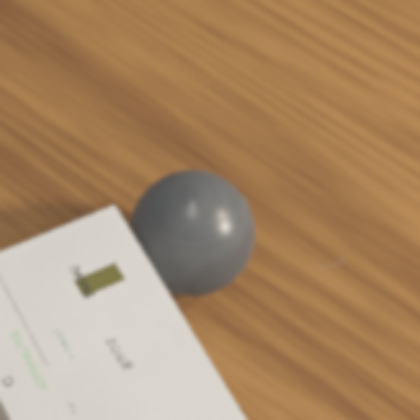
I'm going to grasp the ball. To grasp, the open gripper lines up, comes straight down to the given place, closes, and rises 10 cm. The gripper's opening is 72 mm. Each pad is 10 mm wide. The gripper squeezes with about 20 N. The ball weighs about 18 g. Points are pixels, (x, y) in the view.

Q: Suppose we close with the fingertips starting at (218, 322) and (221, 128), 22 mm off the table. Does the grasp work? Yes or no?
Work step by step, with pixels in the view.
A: Way in: clear.
The fingers overlap it by 16 mm from their tips.
Width at the pads: 36 mm
Once gripped, the pads press on it about 20° from head-on.
Weight: about 18 g
Center of mass: (191, 233), 8 mm horizontally from the middle of where it's gripped
The pads can hold that.
Answer: Yes
